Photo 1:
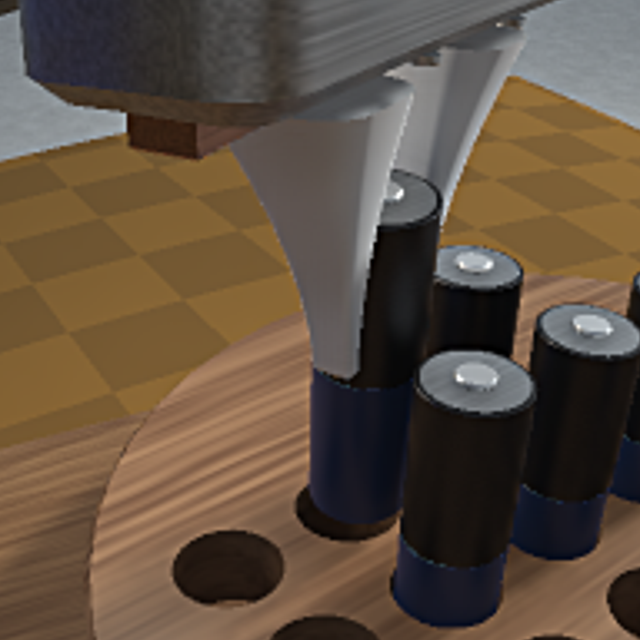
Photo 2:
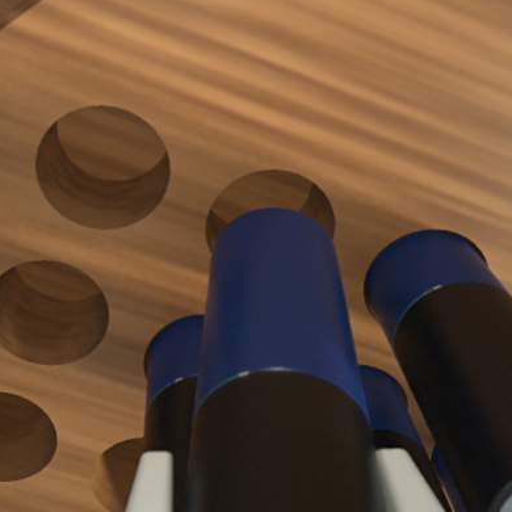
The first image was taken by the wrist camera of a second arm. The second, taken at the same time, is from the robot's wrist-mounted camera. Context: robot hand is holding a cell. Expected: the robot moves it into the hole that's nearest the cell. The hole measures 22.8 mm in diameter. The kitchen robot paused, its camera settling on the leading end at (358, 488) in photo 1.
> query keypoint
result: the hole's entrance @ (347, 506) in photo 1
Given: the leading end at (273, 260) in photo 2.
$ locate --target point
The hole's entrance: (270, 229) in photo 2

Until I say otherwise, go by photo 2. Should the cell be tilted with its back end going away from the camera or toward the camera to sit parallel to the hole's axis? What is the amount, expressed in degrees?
Toward, 2.1 degrees
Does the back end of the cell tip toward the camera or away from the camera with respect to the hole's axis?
Away
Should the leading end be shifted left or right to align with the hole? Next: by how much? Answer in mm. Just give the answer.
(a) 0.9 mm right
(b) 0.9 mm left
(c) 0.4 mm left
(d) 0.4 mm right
a
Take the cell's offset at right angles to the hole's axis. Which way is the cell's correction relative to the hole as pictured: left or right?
Right
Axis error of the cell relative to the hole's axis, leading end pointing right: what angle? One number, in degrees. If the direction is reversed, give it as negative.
6.9
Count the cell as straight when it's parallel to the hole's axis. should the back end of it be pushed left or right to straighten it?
right
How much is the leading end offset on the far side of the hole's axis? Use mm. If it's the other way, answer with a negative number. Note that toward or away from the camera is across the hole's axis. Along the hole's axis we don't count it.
2.4
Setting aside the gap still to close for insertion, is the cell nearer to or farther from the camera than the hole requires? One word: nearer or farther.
farther
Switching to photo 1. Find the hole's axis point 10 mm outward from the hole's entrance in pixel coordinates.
(349, 470)
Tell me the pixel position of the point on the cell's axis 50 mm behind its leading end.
(372, 293)
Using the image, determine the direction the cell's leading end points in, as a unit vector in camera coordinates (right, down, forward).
[-0.03, 0.63, 0.77]
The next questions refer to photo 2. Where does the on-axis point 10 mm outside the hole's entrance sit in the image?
(278, 258)
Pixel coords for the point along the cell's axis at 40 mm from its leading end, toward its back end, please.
(281, 464)
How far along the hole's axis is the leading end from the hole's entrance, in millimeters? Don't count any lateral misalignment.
6.3 mm
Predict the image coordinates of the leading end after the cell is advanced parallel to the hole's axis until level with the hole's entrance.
(268, 242)
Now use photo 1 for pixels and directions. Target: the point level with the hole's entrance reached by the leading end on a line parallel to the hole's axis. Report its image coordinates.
(357, 511)
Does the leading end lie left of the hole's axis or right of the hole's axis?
Right
